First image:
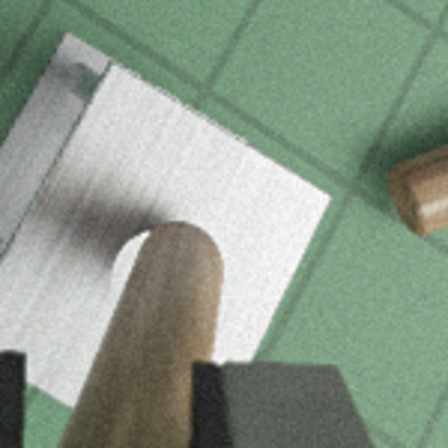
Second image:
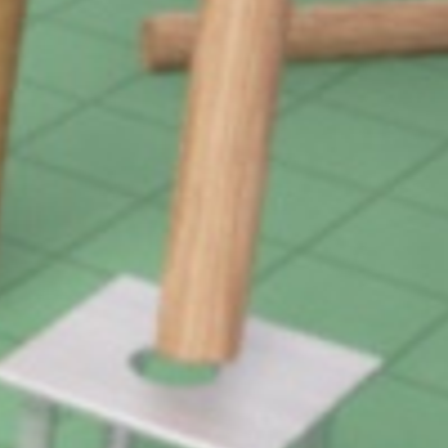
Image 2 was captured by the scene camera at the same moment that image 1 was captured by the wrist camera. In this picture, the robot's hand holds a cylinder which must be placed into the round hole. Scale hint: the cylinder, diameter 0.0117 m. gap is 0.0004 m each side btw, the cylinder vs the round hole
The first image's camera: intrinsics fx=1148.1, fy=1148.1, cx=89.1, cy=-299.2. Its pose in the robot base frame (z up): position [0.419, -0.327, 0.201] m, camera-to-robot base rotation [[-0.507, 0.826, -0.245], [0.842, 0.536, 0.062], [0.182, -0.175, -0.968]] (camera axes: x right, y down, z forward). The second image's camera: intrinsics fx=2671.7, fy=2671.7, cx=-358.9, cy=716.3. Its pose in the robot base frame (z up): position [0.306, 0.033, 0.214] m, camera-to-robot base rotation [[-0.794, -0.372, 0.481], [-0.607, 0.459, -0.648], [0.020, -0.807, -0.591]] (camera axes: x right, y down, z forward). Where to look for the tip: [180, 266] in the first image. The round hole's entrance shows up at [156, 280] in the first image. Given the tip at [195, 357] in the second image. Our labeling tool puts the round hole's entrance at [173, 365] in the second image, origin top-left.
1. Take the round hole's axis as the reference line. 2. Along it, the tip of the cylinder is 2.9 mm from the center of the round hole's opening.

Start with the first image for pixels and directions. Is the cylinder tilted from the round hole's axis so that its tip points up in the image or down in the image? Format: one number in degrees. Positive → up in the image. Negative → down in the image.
-1.4

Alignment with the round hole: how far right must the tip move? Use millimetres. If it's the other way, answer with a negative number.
-2.6

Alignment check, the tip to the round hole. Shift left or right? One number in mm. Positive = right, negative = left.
-2.6

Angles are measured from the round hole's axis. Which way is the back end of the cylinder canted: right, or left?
It's canted left.

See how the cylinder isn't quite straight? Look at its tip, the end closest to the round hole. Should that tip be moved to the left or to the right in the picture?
Left

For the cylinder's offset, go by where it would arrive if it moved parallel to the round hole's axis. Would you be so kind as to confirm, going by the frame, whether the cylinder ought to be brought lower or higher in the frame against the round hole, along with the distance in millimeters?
Lower, 2.4 mm

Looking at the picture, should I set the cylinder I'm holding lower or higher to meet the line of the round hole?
lower
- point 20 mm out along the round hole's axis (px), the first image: [197, 333]
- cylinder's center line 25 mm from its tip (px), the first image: [163, 328]
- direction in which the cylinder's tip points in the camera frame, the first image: [0.15, 0.20, 0.97]
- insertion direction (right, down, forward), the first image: [-0.18, 0.17, 0.97]
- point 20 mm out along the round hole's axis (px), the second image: [194, 231]
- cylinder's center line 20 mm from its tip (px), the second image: [217, 207]
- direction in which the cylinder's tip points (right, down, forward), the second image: [-0.08, 0.95, 0.30]
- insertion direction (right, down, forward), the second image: [-0.02, 0.81, 0.59]
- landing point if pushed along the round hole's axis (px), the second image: [192, 375]
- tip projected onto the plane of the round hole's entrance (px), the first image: [174, 260]

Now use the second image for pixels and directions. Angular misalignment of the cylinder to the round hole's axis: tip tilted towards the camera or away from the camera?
towards
